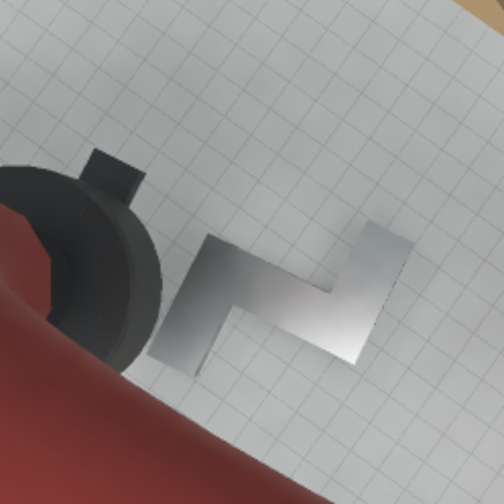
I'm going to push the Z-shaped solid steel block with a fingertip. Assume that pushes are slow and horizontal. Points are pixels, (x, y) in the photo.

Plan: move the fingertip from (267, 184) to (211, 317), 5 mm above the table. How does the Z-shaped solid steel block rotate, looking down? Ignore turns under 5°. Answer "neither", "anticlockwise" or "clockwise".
anticlockwise
